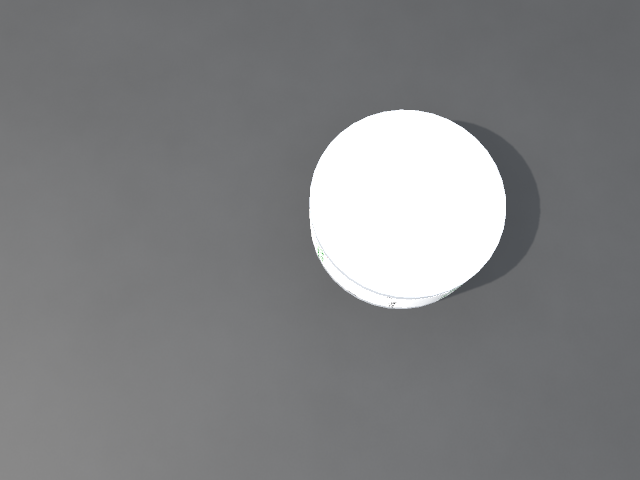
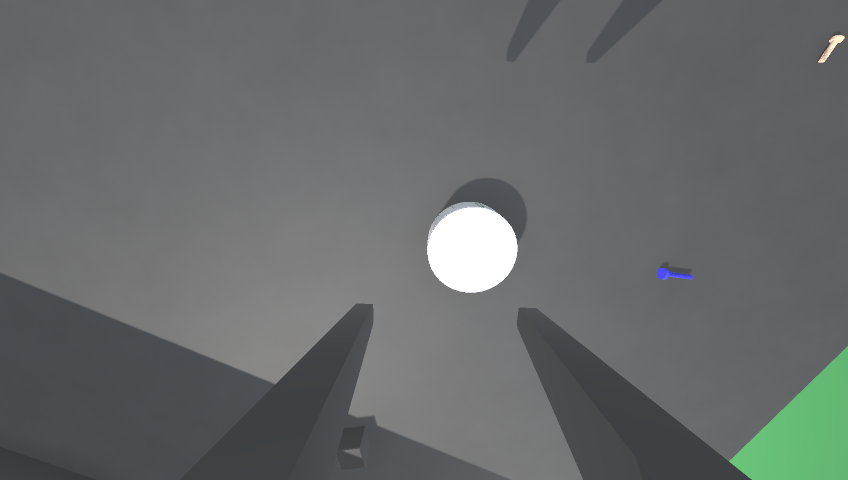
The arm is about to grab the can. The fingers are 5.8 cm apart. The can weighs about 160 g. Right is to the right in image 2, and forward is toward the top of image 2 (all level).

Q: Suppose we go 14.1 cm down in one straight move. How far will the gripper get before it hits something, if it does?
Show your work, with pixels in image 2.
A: Path of the gripper's tip: [445, 314] to [436, 231]
Height above the table: 19.8 cm to 5.7 cm
Nothing is in the way.
Answer: All the way
